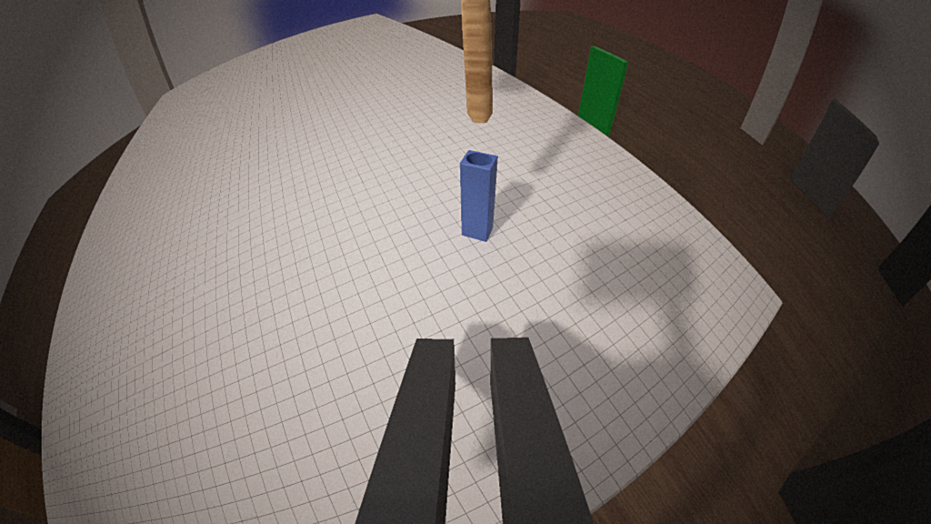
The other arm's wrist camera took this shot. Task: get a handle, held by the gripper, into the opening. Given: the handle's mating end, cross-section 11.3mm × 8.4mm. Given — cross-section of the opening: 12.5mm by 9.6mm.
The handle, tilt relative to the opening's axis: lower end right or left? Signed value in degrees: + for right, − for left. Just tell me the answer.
3
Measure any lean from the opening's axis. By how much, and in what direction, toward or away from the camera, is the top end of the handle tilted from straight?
7° away from the camera
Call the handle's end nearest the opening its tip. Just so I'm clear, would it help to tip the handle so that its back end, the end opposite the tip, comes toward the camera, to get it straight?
Yes
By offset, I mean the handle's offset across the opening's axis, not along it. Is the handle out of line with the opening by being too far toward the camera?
No
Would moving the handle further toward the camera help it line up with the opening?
Yes
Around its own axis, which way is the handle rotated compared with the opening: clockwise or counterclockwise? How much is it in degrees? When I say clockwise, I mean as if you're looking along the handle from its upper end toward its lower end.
1° counterclockwise
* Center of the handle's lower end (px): (480, 121)
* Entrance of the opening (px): (479, 159)
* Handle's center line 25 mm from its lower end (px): (478, 66)
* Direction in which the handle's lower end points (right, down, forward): [0.05, 0.70, 0.71]
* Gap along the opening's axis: 19.6 mm
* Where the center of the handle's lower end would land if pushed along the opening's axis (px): (479, 156)
